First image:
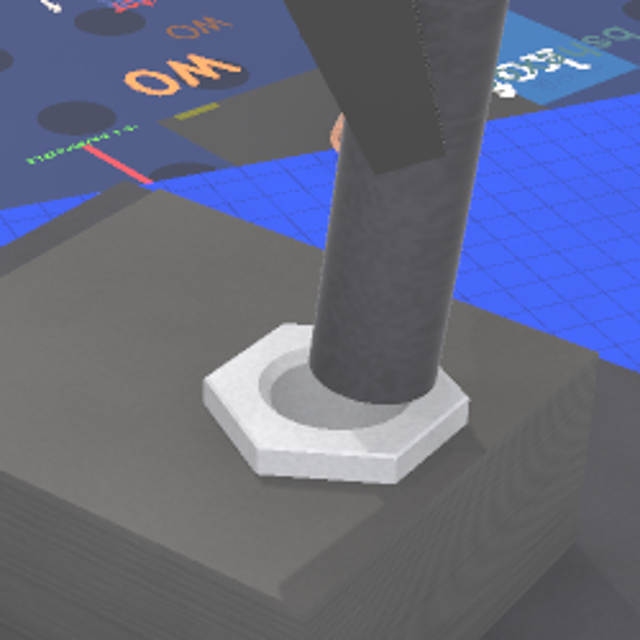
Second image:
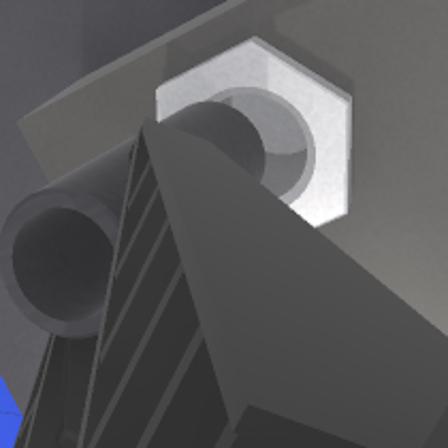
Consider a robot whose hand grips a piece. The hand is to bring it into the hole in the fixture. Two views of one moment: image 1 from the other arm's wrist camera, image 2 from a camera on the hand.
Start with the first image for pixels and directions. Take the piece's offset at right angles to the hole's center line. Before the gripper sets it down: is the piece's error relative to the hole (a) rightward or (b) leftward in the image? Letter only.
a
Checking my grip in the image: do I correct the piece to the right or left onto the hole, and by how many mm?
Left, 4.6 mm
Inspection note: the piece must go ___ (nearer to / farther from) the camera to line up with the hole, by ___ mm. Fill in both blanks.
Nearer to, 3.4 mm
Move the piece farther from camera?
No
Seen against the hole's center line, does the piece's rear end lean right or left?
right
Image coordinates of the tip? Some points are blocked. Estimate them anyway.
[373, 367]
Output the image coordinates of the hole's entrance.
[336, 385]
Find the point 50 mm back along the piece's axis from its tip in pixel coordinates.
[431, 18]
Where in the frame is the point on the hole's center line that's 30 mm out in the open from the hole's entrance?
[345, 180]
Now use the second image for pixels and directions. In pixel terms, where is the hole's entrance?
[249, 150]
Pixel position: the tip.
[211, 155]
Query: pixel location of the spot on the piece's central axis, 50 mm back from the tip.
[84, 249]
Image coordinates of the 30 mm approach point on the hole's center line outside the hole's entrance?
[204, 215]
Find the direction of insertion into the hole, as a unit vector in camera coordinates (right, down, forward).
[0.31, -0.11, 0.94]
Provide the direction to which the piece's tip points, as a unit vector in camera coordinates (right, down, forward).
[0.38, -0.05, 0.92]
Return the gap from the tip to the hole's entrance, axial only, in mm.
1.0 mm
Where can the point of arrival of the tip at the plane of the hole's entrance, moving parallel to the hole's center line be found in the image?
[213, 153]
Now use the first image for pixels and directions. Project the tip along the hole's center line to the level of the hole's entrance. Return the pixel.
[372, 373]
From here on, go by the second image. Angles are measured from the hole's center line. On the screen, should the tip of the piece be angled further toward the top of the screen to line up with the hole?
Yes
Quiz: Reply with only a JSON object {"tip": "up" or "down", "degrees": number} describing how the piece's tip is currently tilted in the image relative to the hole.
{"tip": "down", "degrees": 4}
